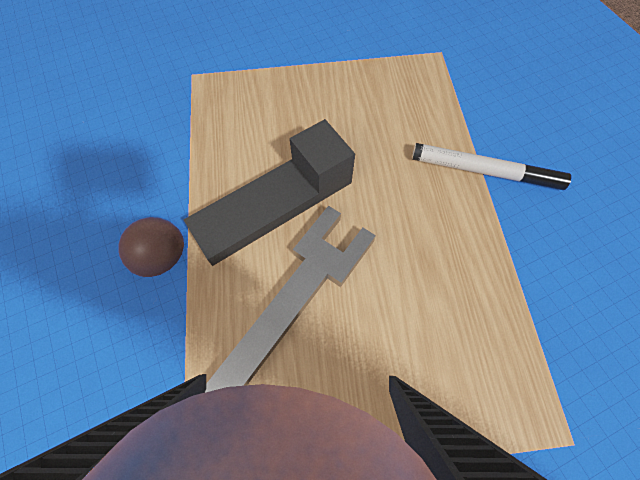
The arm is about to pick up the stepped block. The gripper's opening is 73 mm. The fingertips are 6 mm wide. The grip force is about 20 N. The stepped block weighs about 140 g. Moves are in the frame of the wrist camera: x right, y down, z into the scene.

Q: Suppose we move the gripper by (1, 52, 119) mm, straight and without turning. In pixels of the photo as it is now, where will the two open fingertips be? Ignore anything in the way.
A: (256, 392) and (359, 393)

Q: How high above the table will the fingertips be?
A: 17 mm

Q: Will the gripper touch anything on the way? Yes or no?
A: No

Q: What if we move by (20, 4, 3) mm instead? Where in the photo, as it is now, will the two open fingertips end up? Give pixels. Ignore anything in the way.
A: (257, 390) and (437, 391)

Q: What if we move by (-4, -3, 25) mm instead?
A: (214, 356) and (371, 357)

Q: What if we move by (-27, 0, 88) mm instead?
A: (205, 329) and (321, 330)
